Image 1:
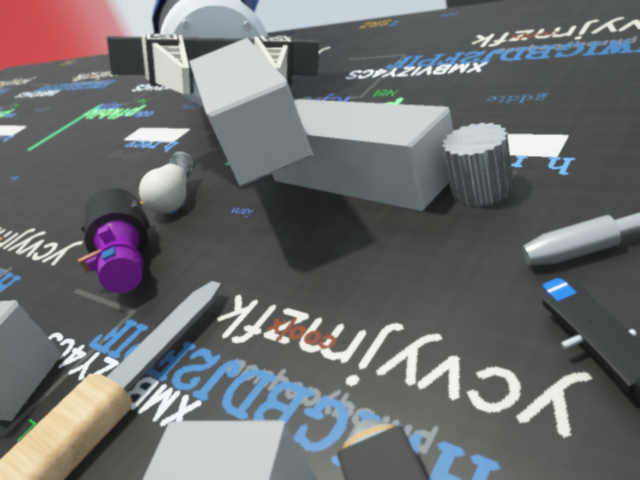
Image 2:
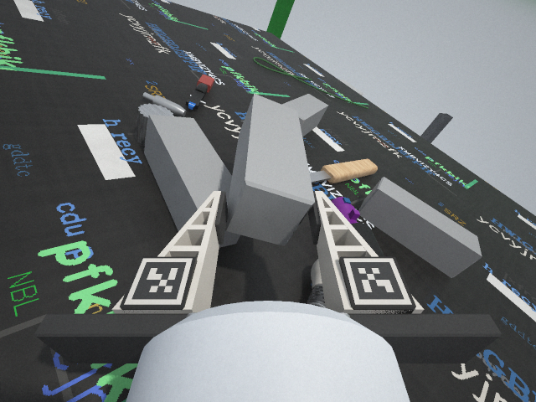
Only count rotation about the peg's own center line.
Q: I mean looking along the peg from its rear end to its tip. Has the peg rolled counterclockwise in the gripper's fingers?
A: No
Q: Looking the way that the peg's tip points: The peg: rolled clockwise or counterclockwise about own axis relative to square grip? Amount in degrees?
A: Clockwise, 22°
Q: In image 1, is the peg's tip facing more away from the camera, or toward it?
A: Toward
